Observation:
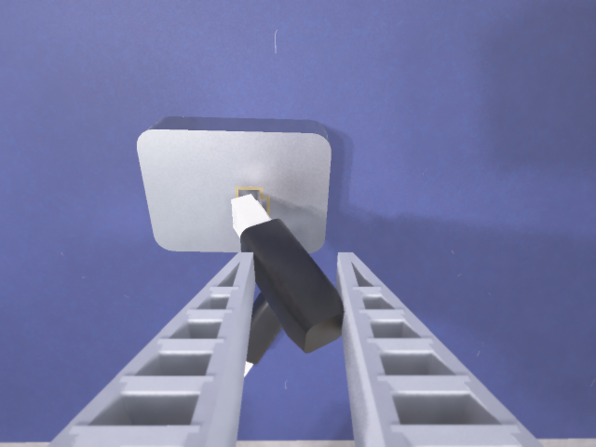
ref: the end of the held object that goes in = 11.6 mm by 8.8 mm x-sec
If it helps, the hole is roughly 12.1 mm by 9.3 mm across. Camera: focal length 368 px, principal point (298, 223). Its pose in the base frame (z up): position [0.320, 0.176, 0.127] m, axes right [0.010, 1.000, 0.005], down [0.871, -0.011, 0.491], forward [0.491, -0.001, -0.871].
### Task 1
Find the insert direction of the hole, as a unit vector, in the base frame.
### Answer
[0.00, 0.00, -1.00]
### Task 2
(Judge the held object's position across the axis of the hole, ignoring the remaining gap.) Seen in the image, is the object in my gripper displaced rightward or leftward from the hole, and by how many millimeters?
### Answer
Leftward, 2.2 mm
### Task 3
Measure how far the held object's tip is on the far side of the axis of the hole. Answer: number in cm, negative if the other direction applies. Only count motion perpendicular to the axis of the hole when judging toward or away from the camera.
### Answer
-0.05
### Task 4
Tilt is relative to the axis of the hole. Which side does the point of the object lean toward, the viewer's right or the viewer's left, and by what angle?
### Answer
The viewer's left, 32°
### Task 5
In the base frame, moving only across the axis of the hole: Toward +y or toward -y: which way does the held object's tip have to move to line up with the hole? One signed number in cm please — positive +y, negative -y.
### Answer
0.19
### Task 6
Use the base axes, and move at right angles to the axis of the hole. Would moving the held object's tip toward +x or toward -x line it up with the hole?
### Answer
+x
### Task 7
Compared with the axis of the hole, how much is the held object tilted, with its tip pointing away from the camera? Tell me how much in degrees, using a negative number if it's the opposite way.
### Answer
-4
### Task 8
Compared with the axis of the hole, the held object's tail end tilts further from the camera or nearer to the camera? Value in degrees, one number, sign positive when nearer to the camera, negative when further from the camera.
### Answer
-4
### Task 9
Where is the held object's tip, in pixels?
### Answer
(241, 210)
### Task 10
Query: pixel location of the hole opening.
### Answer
(249, 206)
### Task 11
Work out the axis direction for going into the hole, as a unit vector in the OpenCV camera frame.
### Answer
[0.00, -0.49, 0.87]
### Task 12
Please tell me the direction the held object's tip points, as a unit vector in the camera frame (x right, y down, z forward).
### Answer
[-0.49, -0.59, 0.64]
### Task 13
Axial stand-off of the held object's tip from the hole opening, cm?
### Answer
0.53 cm
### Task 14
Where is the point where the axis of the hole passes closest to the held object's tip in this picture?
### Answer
(248, 213)
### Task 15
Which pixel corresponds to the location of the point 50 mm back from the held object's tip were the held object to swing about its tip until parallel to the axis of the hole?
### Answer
(210, 323)
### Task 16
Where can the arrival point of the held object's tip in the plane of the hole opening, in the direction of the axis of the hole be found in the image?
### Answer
(243, 203)
